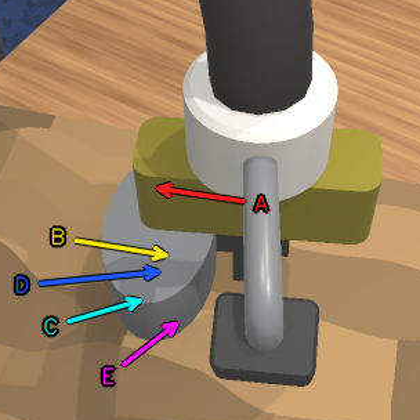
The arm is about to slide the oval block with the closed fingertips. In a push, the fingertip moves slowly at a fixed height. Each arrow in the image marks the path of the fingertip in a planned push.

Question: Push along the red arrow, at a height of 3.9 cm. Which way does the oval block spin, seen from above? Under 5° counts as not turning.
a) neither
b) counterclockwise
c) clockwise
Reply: b
